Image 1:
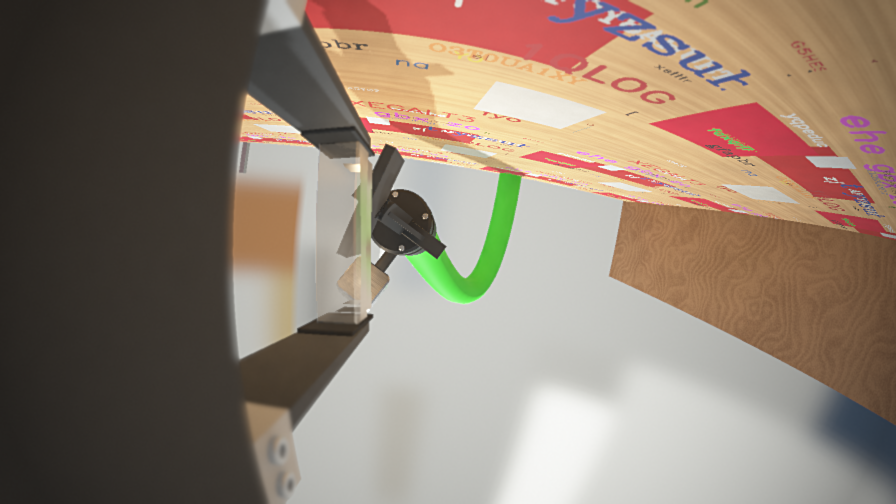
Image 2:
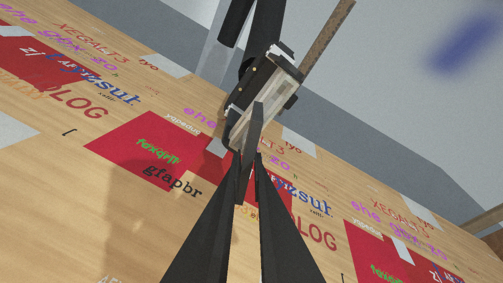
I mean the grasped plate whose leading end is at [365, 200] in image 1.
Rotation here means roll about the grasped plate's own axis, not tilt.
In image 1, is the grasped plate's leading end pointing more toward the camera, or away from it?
Toward
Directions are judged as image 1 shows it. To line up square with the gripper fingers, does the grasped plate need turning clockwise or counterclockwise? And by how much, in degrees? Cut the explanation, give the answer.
12 degrees clockwise
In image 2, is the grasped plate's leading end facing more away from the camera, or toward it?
Away
